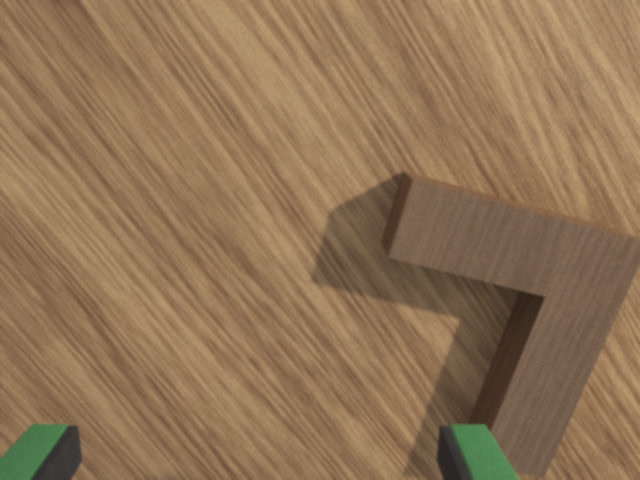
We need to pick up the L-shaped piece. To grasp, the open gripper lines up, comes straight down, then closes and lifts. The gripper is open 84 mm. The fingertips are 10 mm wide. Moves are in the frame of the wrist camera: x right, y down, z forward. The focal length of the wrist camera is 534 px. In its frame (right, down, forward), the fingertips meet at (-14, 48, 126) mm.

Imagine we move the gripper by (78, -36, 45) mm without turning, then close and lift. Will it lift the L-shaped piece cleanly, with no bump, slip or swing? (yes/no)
yes

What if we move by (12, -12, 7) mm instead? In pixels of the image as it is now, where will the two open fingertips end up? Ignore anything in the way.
(141, 382) and (479, 383)

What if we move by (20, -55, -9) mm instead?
(155, 203) and (537, 207)
